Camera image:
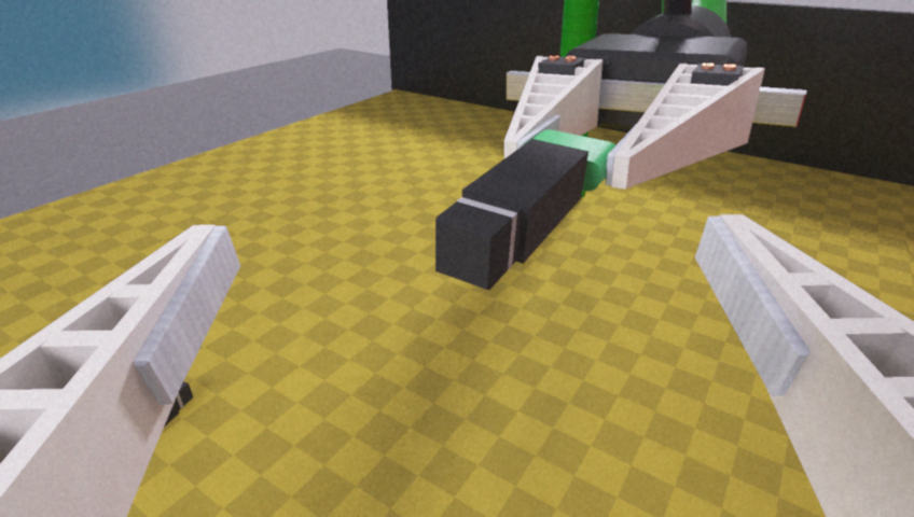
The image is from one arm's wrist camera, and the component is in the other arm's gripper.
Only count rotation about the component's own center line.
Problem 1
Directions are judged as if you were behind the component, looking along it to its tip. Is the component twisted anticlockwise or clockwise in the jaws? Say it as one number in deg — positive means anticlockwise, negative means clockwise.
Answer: 5
